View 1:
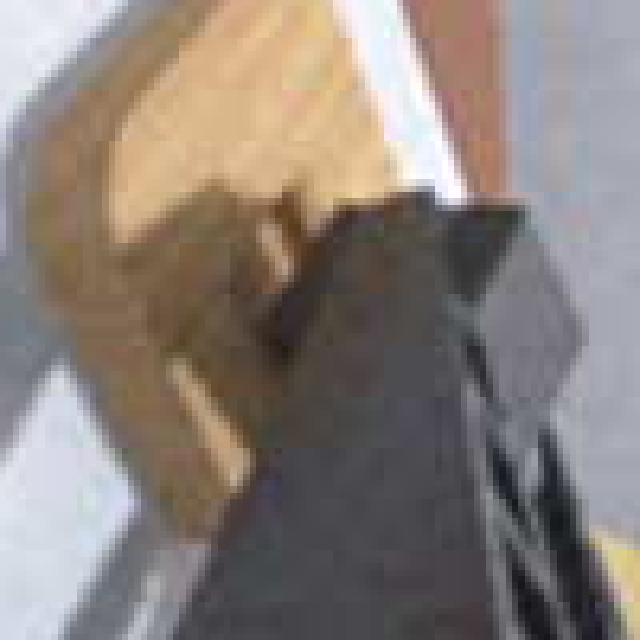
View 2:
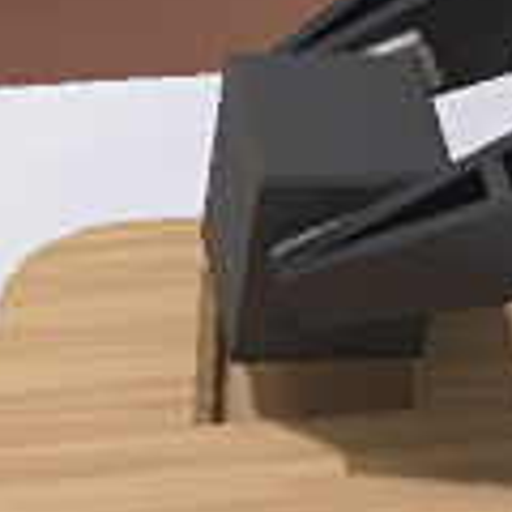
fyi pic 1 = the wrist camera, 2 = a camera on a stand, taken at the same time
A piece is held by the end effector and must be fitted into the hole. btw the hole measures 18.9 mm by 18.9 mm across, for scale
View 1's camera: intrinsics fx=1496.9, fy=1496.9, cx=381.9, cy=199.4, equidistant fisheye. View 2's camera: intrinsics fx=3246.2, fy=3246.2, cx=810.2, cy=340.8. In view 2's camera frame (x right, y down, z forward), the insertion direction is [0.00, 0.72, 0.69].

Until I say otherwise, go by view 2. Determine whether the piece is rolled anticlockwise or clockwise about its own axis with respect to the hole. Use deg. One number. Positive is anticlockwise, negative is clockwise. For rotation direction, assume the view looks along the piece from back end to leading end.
+11
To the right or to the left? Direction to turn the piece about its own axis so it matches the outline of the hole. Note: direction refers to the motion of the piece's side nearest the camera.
left
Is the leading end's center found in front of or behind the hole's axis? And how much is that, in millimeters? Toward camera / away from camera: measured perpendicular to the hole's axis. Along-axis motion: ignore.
2.6 mm behind
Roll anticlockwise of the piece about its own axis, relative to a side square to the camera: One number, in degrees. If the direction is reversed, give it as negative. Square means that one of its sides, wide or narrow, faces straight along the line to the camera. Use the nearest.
+17
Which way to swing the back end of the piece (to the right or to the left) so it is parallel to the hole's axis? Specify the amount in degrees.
13° left
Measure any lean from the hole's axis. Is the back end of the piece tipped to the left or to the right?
right
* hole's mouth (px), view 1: (302, 307)
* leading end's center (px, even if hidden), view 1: (331, 325)
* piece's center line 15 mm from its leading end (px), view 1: (452, 336)
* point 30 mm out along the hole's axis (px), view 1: (581, 282)
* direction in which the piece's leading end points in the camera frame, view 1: [-0.80, -0.02, 0.60]
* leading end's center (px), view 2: (309, 299)
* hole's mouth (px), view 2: (312, 336)
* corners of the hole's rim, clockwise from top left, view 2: (215, 276), (410, 263), (413, 398), (209, 413)
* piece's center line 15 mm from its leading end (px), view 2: (330, 181)
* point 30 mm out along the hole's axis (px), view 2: (276, 92)
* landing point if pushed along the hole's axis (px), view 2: (312, 318)
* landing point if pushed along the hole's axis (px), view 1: (310, 327)
